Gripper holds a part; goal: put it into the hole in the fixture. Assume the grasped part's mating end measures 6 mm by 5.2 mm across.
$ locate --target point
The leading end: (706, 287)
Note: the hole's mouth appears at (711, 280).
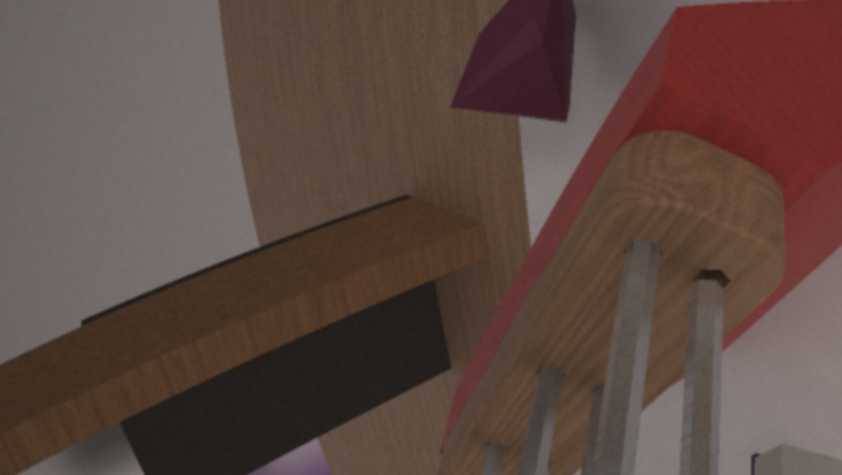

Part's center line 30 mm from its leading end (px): (700, 442)
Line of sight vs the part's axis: 54°
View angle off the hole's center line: 51°
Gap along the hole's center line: 1.5 mm
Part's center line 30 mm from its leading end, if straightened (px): (696, 439)
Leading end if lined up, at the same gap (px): (711, 286)
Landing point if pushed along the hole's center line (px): (707, 280)

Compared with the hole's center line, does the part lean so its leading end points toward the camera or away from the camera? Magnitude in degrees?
Toward, 2°
